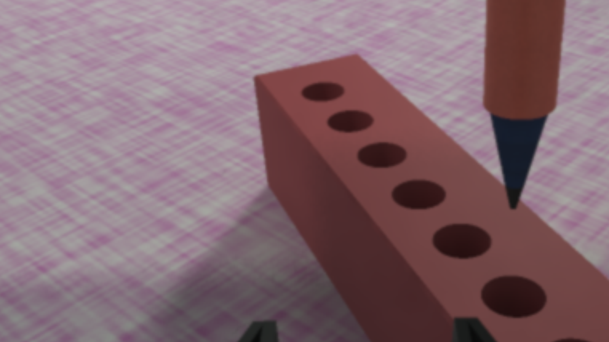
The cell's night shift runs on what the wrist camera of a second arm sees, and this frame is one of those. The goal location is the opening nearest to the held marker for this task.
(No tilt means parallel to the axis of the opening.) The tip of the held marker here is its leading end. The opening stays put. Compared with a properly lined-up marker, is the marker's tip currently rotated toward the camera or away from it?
The tip is rotated 3° toward the camera.
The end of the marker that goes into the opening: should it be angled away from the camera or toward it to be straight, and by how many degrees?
Away from the camera, 3°
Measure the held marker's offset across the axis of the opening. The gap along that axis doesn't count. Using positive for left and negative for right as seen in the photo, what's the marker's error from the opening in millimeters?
+1.7 mm
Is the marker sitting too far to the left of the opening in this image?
Yes
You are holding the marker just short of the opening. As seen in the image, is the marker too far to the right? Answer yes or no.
No
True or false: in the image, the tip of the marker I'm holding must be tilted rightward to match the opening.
False
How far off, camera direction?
1.2 mm too far from the camera.
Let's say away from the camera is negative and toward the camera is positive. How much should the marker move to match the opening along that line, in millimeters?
+1.2 mm
